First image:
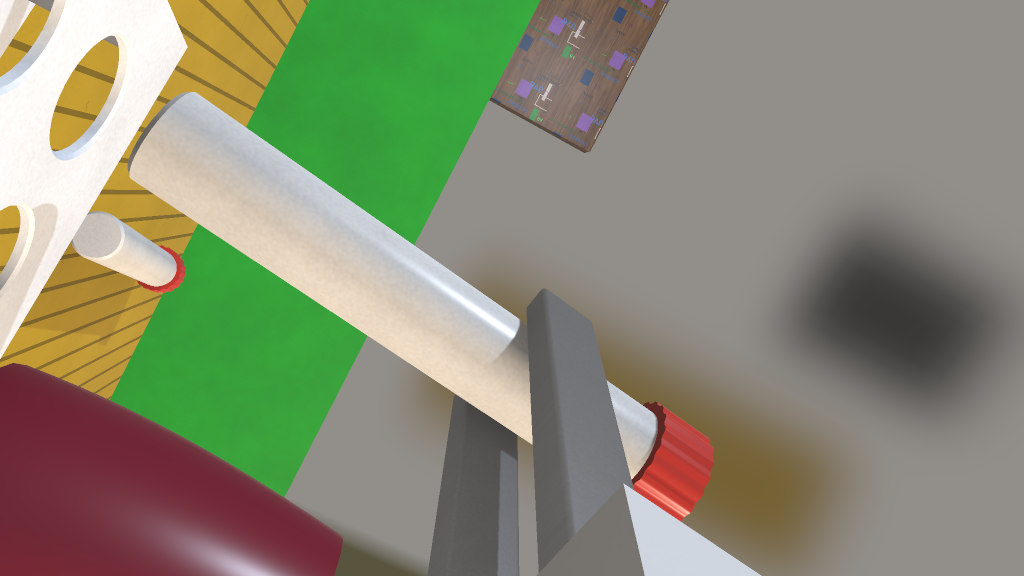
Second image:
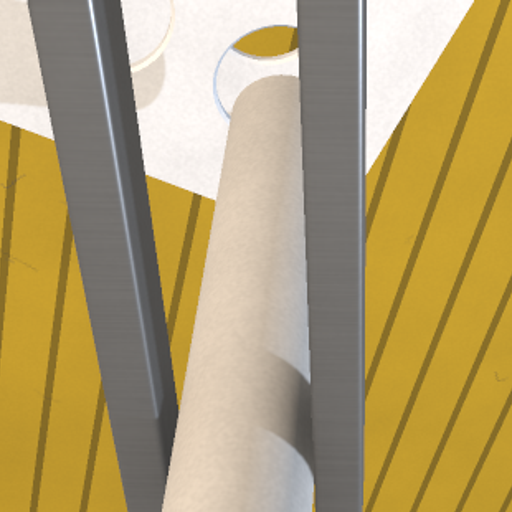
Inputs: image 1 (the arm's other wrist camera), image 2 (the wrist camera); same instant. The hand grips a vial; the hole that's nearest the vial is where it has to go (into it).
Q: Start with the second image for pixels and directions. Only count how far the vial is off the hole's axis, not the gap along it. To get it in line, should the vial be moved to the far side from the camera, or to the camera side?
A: To the far side from the camera, 0.6 mm.

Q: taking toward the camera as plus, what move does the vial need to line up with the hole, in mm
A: -0.6 mm

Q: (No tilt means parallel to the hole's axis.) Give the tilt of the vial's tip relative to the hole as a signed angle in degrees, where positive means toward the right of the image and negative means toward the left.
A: +8°
